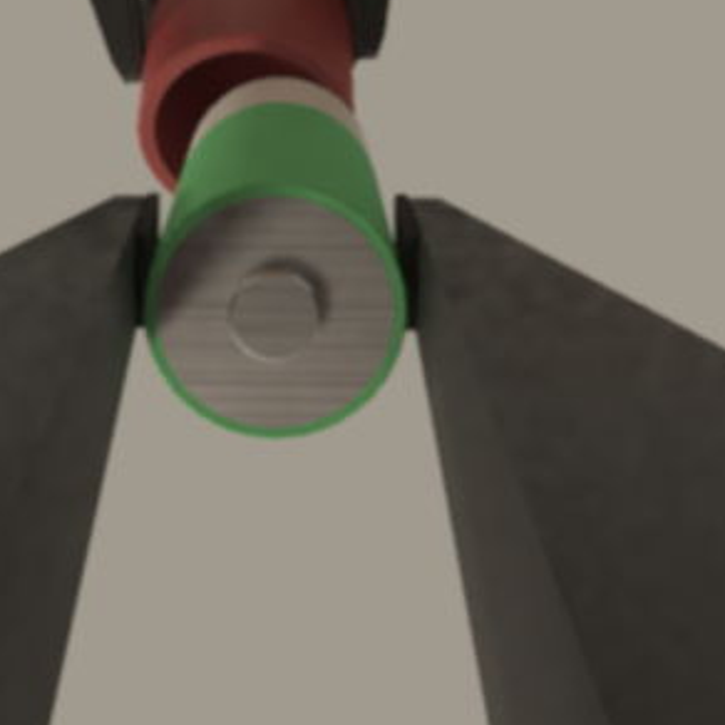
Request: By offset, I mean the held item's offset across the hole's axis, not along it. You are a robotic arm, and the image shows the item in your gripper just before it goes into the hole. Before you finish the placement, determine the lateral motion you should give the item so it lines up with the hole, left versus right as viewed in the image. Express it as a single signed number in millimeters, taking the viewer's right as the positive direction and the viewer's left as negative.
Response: -4 mm
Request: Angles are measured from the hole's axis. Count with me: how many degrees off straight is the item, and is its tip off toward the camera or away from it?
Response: 23 degrees, away from the camera.
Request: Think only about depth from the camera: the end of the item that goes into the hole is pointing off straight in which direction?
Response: Away from the camera
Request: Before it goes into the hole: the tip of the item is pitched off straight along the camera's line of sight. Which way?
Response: Away from the lens
